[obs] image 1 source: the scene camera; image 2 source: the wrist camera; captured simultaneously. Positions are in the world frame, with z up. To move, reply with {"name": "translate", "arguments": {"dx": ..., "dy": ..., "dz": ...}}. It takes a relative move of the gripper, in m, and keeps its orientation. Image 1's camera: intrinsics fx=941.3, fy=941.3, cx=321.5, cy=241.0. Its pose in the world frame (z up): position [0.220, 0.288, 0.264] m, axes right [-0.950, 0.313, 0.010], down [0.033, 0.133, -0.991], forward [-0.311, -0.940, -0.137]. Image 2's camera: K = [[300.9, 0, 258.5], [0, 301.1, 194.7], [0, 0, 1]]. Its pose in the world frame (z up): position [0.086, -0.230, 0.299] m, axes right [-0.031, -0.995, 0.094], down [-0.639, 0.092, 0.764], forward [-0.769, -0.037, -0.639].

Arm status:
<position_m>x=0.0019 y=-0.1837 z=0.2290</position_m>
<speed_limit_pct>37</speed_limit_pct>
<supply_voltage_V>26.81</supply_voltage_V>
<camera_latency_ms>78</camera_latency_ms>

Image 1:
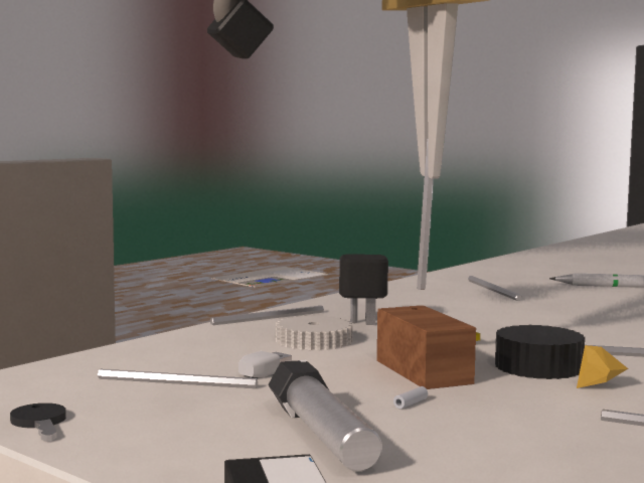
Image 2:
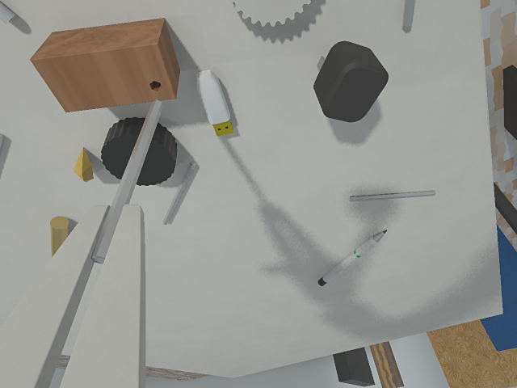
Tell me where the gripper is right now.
x=0.0019 y=-0.1837 z=0.2290

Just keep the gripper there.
{"name": "translate", "arguments": {"dx": 0.0000, "dy": 0.0000, "dz": 0.0000}}
